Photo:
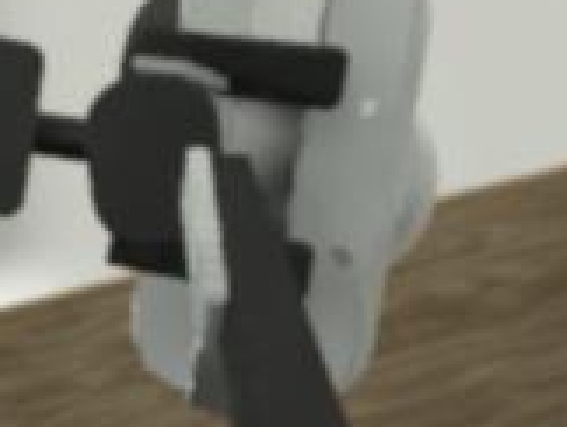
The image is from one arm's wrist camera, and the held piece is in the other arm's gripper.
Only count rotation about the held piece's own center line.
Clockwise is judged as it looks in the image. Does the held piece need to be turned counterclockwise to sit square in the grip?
no
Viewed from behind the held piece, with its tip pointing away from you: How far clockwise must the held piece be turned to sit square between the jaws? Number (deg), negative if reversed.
-15.0
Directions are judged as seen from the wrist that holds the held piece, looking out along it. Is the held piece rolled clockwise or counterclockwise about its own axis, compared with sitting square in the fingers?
clockwise
